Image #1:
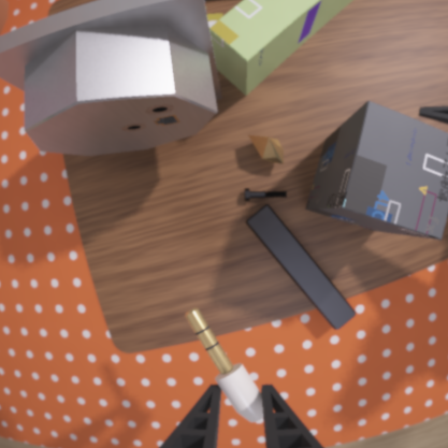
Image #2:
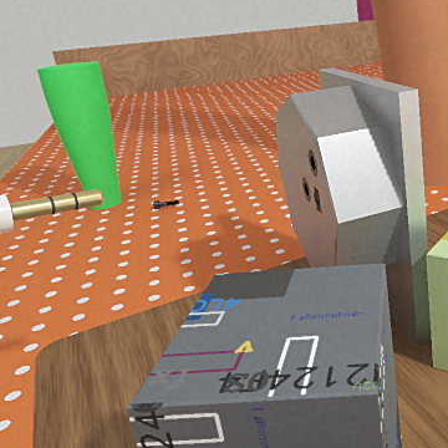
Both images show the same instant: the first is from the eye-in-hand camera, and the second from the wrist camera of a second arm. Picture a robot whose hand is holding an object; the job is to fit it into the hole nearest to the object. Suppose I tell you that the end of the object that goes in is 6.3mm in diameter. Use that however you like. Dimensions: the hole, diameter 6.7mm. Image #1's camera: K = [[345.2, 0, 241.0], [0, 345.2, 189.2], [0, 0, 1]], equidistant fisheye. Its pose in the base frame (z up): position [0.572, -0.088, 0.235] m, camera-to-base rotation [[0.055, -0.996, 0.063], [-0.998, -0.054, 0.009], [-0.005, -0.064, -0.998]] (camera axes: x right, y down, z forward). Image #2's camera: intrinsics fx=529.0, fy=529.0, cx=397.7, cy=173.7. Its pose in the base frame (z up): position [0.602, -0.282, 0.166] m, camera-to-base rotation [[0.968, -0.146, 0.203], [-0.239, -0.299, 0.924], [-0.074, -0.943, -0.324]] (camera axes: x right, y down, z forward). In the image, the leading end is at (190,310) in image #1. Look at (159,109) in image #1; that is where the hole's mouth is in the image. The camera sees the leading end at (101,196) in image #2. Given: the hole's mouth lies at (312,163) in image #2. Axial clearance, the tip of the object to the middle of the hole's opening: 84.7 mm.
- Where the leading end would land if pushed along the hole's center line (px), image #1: (157,106)
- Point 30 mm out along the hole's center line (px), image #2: (246,177)
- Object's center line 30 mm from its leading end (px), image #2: (7,213)
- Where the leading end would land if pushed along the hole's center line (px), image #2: (311,154)
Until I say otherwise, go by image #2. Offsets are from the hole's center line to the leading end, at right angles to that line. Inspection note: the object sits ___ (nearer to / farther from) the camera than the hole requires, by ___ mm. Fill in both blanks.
Nearer to, 1 mm
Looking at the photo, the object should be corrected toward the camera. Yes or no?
No
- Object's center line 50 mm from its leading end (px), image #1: (253,408)
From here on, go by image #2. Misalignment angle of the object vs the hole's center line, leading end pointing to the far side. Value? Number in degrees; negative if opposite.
22
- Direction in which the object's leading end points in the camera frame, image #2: [0.67, -0.16, 0.72]
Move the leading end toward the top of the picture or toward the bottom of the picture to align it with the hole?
Down
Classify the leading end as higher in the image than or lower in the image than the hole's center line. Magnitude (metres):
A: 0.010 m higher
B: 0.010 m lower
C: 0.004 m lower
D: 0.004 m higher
D
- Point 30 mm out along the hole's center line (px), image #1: (169,178)
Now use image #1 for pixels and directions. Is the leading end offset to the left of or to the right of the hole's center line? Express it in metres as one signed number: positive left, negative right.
0.001
